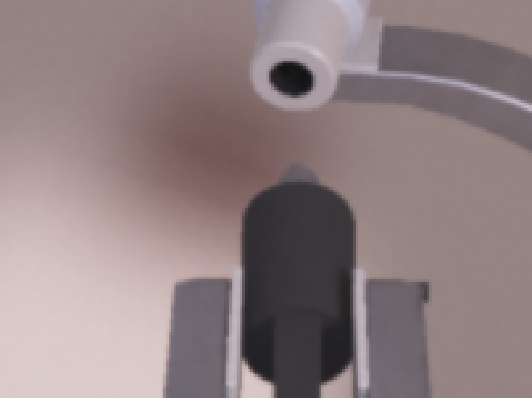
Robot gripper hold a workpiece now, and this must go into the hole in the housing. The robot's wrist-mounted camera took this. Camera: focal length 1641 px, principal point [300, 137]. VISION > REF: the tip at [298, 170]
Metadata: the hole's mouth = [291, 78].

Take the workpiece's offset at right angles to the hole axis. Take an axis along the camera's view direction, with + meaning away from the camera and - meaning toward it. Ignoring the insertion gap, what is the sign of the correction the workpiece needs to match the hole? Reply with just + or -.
+

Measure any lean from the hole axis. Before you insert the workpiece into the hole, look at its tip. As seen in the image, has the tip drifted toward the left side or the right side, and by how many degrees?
The left side, 8.3 degrees

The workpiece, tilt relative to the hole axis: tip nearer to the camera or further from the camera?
Further

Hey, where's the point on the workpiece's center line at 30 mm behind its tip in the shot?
[297, 390]

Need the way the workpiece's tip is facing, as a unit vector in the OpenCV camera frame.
[0.00, -0.61, 0.80]

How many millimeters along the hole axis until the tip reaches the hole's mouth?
16.2 mm

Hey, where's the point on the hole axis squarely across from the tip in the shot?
[264, 181]

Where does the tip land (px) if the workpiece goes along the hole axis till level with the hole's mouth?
[324, 67]
